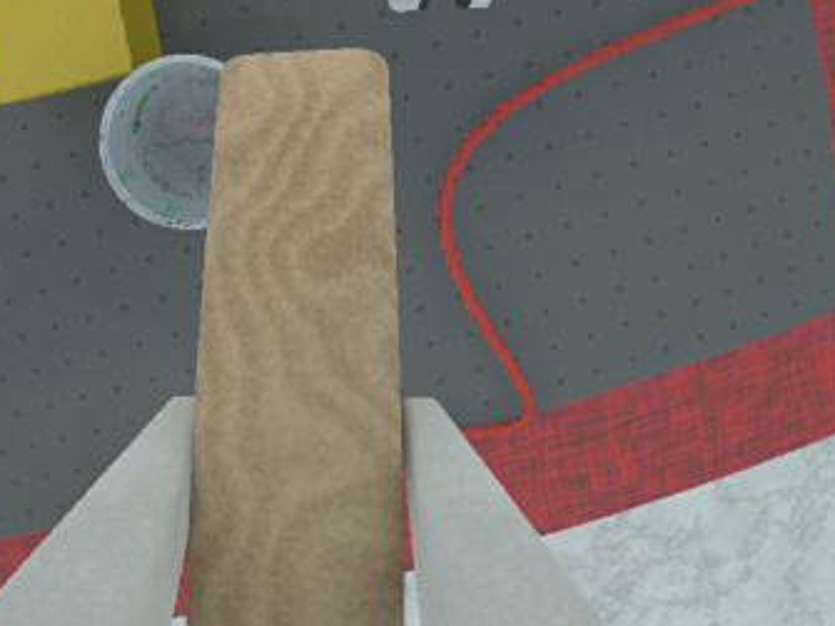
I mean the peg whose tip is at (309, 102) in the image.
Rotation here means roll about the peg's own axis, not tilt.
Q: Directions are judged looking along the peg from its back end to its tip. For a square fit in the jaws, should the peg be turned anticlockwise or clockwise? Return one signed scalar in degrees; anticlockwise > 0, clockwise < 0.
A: -4.6
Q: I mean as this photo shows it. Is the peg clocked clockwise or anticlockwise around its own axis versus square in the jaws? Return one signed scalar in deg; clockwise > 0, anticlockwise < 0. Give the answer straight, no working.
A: -4.6
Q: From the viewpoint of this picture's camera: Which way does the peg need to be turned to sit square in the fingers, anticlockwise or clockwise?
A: Clockwise
